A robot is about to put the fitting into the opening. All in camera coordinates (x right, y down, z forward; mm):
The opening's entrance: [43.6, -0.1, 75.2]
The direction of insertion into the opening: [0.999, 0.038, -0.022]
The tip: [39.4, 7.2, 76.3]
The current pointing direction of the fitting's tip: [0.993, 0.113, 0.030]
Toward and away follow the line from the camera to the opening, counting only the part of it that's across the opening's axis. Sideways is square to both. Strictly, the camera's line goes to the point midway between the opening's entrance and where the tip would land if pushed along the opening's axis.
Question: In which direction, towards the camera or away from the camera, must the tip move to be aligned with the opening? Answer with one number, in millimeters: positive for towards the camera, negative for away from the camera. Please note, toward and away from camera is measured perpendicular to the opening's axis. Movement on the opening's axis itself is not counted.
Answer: 1.2

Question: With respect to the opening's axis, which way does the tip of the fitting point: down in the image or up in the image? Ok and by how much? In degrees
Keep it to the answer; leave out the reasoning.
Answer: down, 4.2°

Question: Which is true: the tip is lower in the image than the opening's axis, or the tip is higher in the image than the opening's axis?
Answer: lower

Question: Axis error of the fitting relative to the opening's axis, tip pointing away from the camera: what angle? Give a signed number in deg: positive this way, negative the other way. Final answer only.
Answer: 3.1
